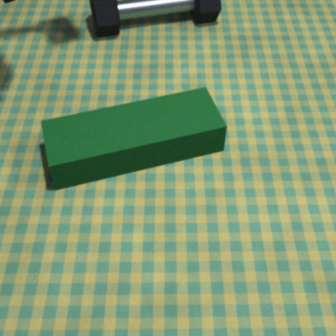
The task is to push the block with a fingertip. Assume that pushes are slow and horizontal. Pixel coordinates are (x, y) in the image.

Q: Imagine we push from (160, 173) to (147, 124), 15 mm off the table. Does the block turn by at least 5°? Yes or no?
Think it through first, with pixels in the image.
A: In the image, it goes mostly up.
The center of mass is at (134, 136).
The push's line passes right of the center of mass.
Pushing up, right of the center of mass, turns it counterclockwise.
Answer: Yes
